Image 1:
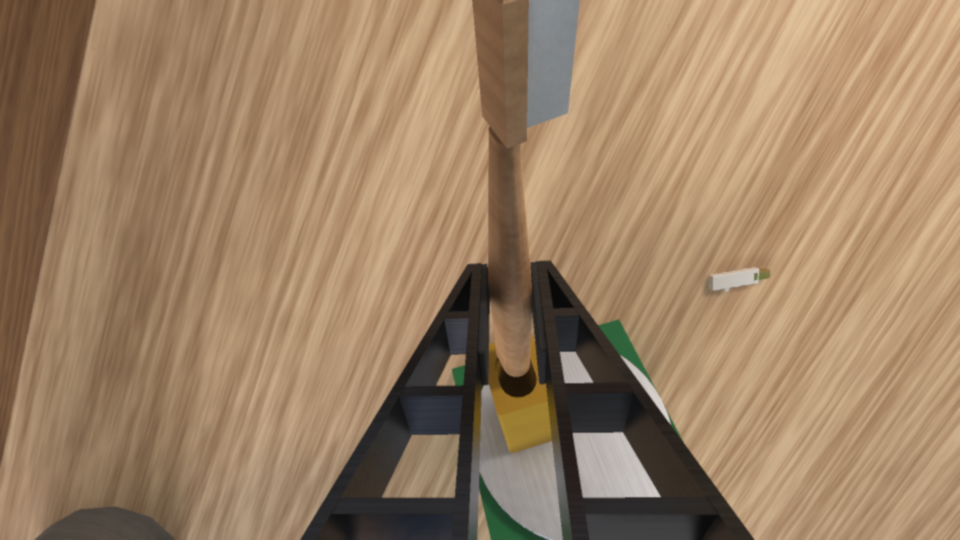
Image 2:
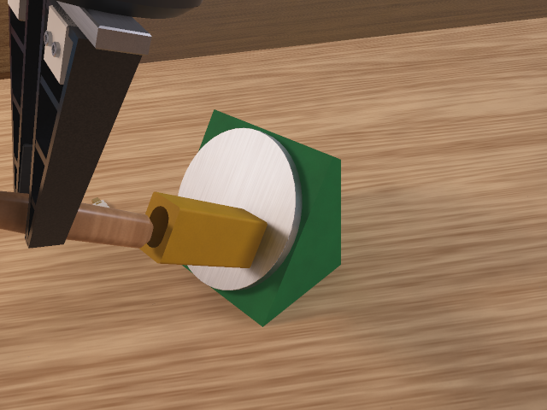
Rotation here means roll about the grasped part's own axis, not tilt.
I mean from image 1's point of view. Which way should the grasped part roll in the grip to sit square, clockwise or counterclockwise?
Clockwise
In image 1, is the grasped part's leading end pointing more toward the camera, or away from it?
Away
